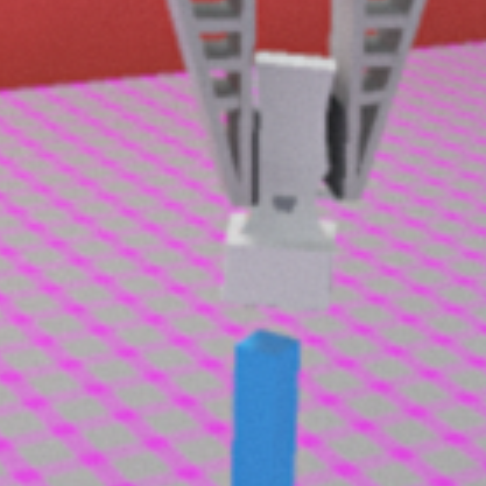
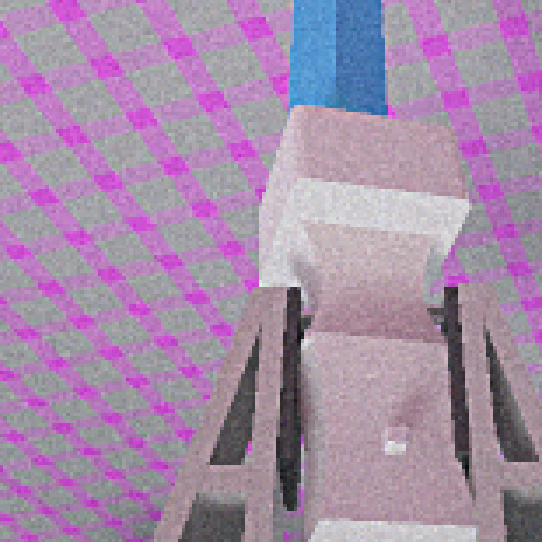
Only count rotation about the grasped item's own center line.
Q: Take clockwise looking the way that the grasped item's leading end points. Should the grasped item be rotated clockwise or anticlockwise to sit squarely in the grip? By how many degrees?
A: 16° anticlockwise
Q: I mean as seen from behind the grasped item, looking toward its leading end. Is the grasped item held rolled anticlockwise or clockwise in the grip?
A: clockwise
